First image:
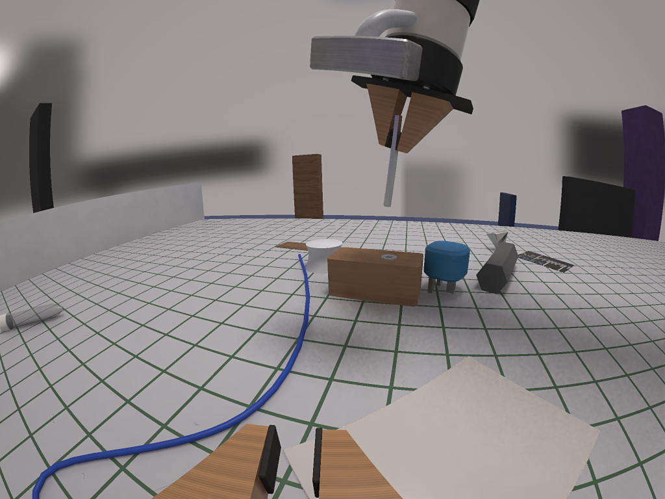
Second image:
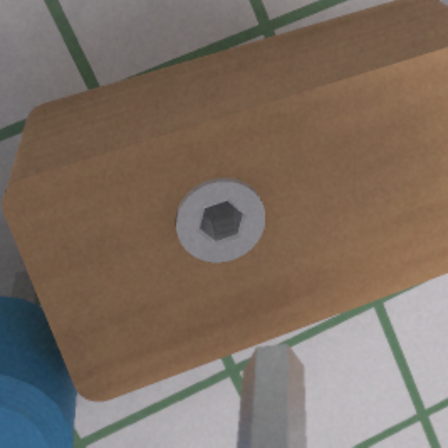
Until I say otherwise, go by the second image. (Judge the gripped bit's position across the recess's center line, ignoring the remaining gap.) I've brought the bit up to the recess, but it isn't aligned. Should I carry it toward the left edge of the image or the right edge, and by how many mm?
The left edge, 1.9 mm
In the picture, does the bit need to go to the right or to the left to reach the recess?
It needs to go to the left.
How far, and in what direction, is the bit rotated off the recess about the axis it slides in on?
12 degrees clockwise
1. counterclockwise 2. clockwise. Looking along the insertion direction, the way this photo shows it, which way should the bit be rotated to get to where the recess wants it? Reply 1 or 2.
1
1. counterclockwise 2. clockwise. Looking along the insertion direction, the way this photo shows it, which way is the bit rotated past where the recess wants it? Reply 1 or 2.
2
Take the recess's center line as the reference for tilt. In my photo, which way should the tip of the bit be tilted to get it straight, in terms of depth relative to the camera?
Toward the camera
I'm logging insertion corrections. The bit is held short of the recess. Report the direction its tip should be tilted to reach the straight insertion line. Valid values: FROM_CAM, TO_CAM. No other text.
TO_CAM
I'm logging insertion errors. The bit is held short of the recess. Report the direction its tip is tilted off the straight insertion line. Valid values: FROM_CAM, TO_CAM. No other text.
FROM_CAM
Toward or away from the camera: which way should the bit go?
Away from the camera
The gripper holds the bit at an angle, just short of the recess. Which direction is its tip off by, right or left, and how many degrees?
Right, 9 degrees
